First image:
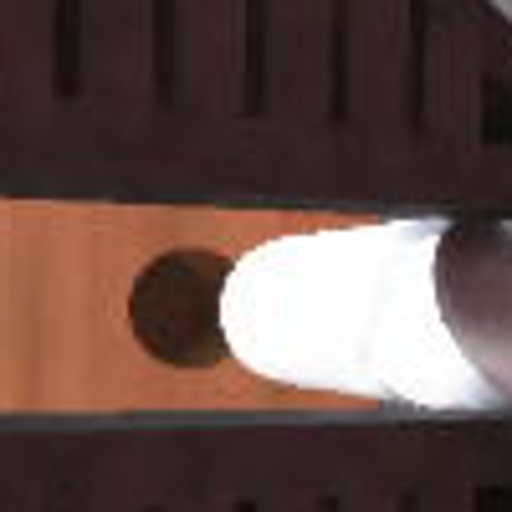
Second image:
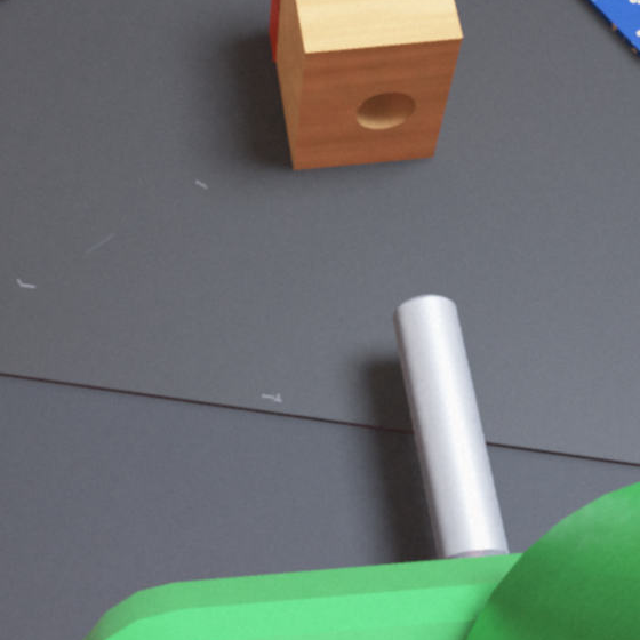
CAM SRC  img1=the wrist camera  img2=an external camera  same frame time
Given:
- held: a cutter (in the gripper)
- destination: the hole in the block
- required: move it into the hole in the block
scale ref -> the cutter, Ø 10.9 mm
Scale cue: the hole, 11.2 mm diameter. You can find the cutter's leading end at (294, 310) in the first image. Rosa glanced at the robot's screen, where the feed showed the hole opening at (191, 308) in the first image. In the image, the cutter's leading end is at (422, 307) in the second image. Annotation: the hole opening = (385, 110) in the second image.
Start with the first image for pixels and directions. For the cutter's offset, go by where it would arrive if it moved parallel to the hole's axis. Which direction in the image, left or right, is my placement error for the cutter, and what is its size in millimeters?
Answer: Right, 2 mm
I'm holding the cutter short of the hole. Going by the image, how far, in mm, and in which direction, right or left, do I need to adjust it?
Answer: 2 mm, left
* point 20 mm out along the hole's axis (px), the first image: (226, 309)
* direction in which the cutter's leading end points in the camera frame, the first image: [-0.41, 0.00, 0.91]
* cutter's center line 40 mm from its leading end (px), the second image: (466, 523)
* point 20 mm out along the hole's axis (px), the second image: (403, 199)
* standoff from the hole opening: 41 mm
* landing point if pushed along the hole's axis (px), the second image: (384, 116)
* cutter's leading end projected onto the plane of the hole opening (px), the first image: (212, 309)
